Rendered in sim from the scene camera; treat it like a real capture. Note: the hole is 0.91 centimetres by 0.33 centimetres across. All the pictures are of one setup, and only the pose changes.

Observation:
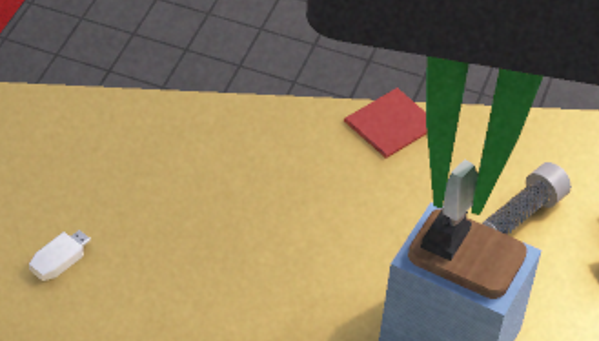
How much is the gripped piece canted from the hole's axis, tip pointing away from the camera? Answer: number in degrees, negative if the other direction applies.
-1.9
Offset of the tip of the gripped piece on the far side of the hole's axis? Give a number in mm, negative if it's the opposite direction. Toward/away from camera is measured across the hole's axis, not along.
-0.4
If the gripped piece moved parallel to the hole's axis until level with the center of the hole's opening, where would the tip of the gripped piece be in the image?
(457, 220)

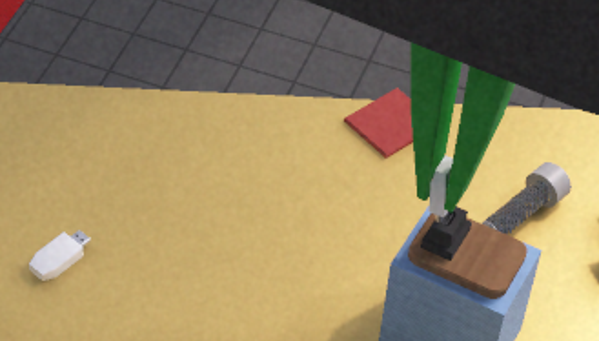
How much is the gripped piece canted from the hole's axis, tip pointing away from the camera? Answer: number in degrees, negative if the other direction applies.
-1.2
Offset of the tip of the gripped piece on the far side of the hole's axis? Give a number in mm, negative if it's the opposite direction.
+0.2
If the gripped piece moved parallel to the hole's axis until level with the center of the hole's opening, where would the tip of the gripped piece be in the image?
(441, 216)

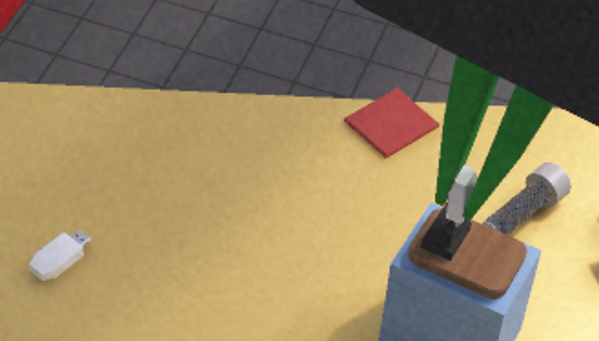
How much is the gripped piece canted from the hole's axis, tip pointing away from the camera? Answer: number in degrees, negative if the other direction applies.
+5.2
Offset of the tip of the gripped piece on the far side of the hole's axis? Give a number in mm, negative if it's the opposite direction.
-0.3
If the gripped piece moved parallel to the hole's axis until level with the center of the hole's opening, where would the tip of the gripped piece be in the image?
(458, 220)

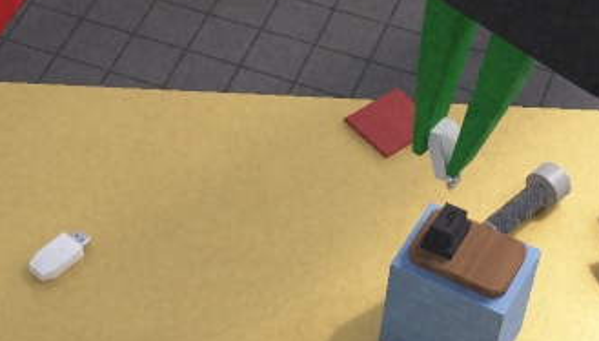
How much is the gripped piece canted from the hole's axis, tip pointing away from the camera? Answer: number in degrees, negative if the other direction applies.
-5.7
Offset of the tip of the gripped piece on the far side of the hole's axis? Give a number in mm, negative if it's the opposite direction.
-2.1
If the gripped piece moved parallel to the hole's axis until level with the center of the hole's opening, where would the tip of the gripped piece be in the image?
(447, 222)

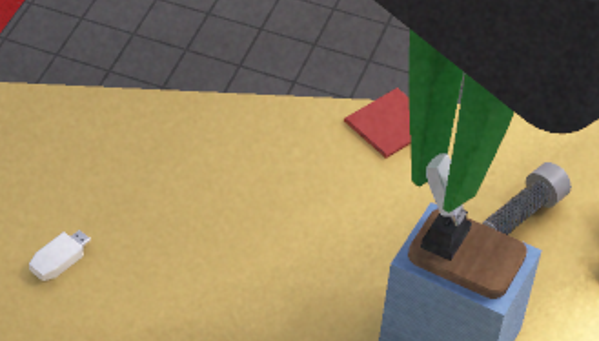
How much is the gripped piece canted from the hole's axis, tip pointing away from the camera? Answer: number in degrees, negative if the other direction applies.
-11.3
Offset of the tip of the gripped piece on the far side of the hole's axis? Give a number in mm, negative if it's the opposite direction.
-0.5
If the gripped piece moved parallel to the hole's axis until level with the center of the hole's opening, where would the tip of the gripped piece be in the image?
(459, 221)

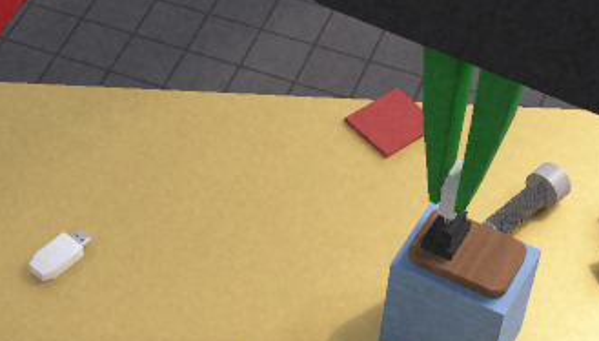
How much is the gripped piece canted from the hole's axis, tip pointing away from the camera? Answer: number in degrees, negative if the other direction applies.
0.0
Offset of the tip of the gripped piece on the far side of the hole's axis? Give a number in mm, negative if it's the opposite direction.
0.0
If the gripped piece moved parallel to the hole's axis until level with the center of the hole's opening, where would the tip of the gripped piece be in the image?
(449, 218)

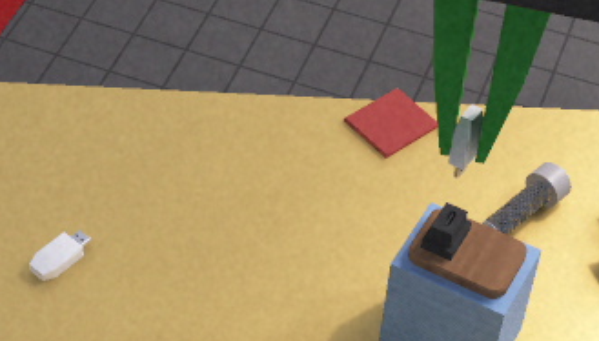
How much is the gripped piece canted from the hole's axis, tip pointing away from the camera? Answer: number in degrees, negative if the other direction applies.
-8.8
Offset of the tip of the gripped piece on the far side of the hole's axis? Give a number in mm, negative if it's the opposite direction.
+1.2
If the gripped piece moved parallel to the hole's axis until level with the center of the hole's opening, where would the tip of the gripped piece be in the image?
(451, 216)

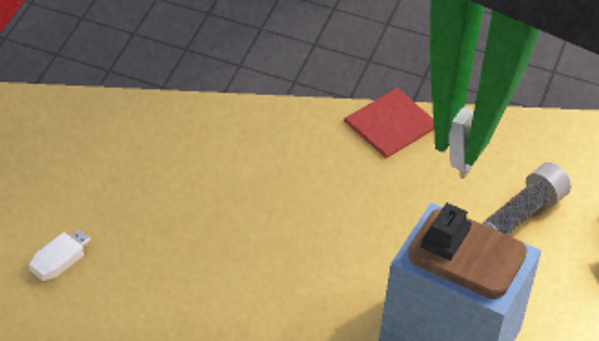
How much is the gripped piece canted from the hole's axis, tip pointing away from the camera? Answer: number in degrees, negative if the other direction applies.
-4.0
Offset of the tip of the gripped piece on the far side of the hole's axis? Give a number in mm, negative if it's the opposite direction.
+9.7
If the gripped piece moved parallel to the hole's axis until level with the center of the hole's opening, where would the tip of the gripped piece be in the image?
(459, 202)
